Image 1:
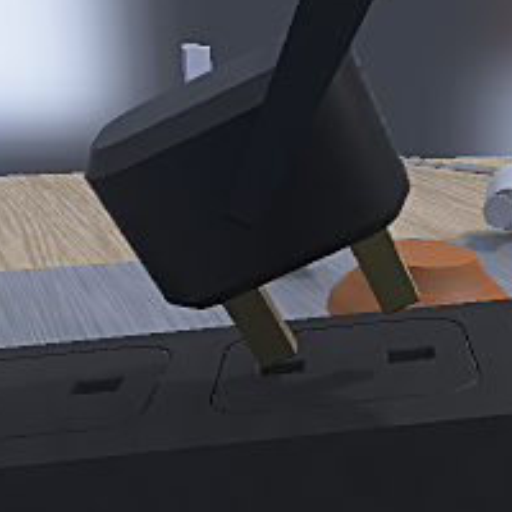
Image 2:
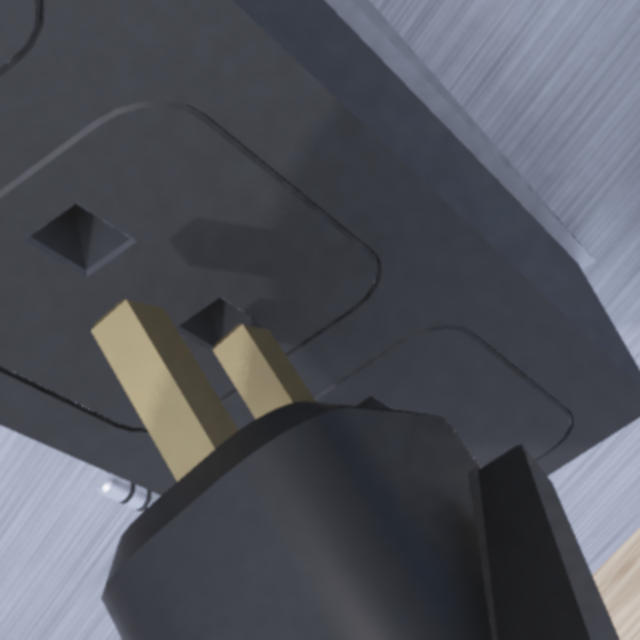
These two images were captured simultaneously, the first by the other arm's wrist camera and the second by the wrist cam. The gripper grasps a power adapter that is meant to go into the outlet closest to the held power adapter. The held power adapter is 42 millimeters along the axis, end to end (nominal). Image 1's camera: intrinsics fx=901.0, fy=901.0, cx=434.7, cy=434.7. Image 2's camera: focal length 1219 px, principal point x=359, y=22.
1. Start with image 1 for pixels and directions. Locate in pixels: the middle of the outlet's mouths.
x=345, y=360
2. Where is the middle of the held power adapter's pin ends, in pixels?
x=340, y=331
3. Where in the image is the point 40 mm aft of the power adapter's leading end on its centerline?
x=215, y=100
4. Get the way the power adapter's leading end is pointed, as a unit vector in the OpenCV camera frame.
[0.38, 0.74, 0.56]
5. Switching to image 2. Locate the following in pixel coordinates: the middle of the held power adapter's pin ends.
x=187, y=325
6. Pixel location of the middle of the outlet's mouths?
x=156, y=287
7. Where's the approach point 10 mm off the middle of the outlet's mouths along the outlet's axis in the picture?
x=177, y=371
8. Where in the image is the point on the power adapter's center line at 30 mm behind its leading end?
x=366, y=616
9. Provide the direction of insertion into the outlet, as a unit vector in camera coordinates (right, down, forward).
[-0.31, -0.62, 0.72]
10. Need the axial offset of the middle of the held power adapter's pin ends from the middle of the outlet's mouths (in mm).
6.1 mm
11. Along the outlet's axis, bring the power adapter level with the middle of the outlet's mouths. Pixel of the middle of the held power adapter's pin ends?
x=173, y=275
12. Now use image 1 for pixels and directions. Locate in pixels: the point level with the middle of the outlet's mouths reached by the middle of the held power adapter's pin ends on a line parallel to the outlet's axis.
x=345, y=365
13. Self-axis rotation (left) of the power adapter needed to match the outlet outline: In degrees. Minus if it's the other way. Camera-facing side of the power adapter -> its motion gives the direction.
0
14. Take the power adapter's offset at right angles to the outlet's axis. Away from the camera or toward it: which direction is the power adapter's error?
Toward the camera.
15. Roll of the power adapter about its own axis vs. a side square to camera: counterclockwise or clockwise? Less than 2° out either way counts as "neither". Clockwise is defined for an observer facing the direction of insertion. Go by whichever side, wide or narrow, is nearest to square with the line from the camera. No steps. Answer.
clockwise
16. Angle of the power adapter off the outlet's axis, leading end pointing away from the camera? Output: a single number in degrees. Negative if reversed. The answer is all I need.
7
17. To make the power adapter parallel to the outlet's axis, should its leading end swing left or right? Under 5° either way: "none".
left
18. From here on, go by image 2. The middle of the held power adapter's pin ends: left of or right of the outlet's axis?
right
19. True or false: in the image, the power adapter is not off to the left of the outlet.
True
